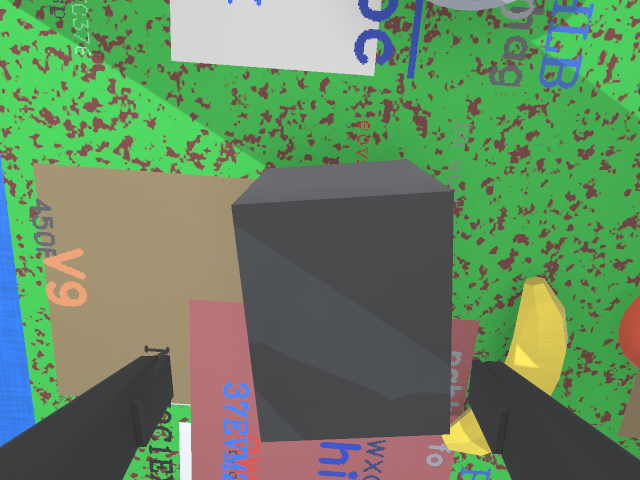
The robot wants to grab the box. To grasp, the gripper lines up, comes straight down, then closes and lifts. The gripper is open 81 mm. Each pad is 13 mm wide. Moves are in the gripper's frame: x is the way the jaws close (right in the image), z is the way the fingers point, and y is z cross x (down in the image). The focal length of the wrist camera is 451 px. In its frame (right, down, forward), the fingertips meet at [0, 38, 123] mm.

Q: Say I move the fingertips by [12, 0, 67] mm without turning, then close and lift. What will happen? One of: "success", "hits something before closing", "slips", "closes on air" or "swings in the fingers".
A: success
